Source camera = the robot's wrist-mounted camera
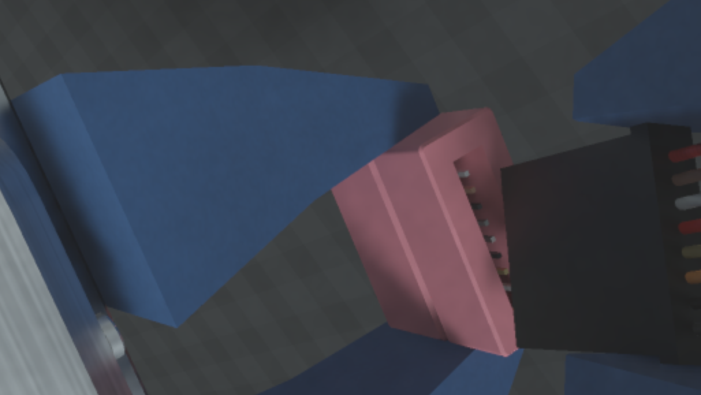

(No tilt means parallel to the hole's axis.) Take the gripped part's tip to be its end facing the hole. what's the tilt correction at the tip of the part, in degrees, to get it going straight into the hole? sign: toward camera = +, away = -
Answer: +7°
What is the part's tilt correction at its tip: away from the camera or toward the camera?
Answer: The tip needs 7° toward the camera.
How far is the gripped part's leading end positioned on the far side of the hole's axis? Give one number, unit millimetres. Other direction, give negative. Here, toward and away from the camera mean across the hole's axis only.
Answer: -0.2
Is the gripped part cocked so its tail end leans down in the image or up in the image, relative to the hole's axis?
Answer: Up
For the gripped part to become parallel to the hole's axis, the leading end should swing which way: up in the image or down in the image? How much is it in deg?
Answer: 9° up
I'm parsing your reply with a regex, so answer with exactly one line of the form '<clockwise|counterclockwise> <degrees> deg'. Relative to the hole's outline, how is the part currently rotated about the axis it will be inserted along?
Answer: clockwise 30 deg
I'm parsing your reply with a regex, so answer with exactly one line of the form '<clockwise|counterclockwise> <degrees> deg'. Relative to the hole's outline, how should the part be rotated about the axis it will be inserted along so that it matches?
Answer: counterclockwise 30 deg
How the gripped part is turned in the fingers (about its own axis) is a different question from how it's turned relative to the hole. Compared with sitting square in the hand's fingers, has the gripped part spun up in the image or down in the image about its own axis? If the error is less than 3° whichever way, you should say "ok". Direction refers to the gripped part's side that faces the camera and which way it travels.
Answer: ok
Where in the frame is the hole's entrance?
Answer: (499, 231)
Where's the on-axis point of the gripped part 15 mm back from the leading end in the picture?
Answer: (626, 246)
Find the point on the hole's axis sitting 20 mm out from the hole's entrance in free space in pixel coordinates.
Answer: (649, 241)
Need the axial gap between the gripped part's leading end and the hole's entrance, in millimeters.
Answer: 4.2
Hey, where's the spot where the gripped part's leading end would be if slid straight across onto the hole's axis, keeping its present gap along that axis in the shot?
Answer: (525, 233)
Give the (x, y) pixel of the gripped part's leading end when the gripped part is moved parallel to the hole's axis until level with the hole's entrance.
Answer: (496, 254)
